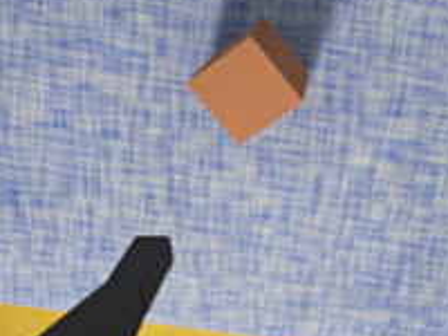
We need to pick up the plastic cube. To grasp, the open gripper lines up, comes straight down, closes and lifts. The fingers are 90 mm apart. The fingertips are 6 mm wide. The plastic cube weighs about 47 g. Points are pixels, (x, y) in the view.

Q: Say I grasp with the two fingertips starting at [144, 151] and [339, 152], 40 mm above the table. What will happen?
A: The fingers miss it, and close on air.
